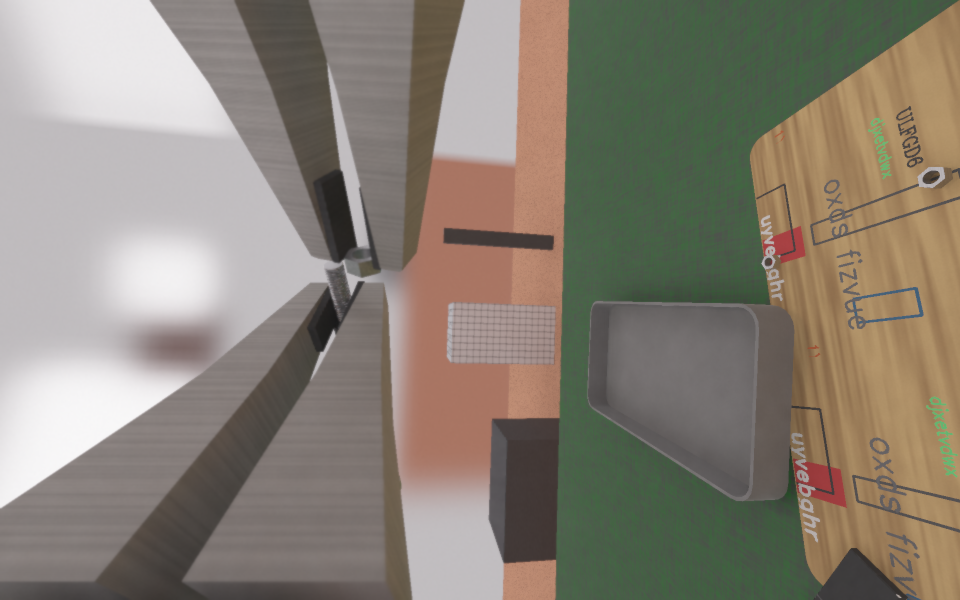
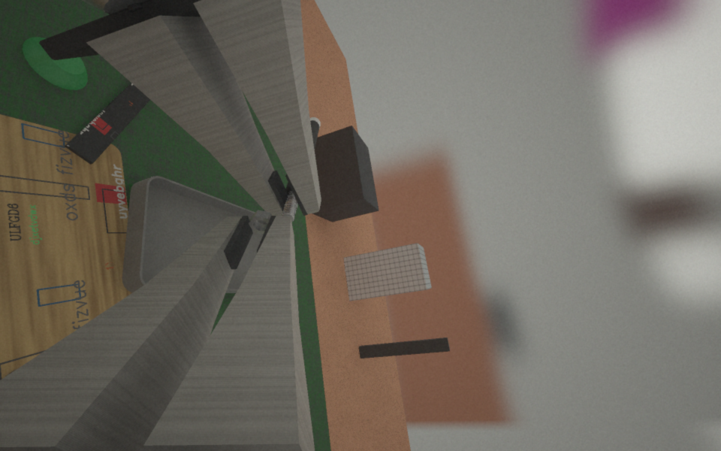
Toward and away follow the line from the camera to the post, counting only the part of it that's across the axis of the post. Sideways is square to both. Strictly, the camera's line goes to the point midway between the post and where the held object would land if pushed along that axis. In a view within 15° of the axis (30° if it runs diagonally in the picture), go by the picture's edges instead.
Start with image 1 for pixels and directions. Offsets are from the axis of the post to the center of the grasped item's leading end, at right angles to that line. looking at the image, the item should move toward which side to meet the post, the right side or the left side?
the left side
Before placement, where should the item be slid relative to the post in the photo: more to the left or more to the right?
It should be slid more to the left.
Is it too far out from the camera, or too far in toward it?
Too far in toward the camera, 6.8 mm.
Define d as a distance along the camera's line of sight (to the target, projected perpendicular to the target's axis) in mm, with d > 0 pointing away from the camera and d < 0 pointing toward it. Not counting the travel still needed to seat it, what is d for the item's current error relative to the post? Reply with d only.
-6.8
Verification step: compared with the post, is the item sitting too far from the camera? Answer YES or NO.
NO
